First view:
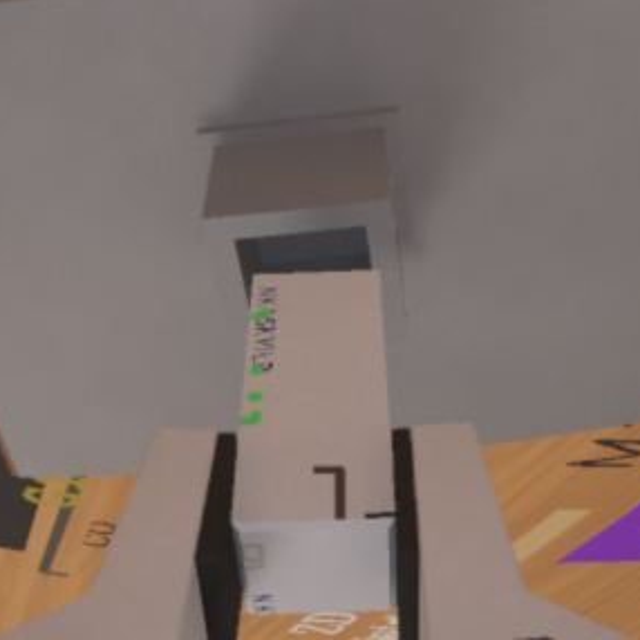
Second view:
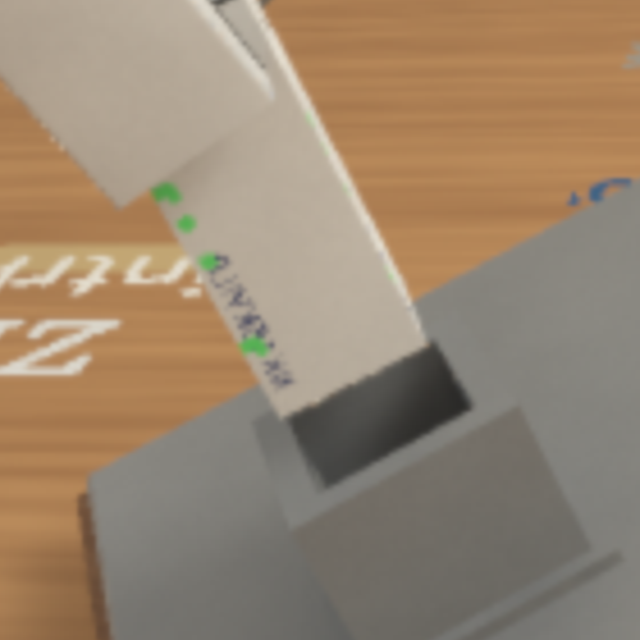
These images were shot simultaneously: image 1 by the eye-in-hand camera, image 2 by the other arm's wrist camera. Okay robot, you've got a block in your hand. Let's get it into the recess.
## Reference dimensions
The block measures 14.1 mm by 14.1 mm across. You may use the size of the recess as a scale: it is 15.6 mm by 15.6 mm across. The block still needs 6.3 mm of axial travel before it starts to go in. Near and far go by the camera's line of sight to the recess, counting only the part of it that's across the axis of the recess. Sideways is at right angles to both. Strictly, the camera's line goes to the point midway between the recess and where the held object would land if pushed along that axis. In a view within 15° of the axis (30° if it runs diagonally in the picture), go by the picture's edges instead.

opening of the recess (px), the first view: [308, 284]
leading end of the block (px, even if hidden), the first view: [319, 317]
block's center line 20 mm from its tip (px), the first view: [318, 440]
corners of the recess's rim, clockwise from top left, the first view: [233, 239], [365, 225], [379, 326], [255, 338]
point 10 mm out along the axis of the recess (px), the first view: [307, 338]
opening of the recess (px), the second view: [378, 413]
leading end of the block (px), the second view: [347, 353]
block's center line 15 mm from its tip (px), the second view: [273, 216]
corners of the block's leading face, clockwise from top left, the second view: [276, 354], [401, 293], [422, 351], [289, 417]
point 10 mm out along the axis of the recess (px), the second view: [331, 326]
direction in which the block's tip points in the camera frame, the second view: [0.37, 0.83, 0.42]
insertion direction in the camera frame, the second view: [0.37, 0.83, 0.42]
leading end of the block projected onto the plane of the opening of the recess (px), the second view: [376, 407]
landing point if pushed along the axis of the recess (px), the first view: [319, 284]

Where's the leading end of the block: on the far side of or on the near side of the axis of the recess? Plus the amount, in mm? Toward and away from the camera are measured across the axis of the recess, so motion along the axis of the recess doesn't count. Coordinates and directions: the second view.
1.3 mm to the far side

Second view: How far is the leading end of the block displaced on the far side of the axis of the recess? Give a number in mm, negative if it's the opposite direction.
1.3

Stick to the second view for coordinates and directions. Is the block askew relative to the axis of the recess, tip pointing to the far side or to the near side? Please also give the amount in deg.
0°

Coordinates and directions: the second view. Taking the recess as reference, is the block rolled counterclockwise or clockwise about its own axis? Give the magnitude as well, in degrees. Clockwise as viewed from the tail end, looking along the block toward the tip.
5° clockwise
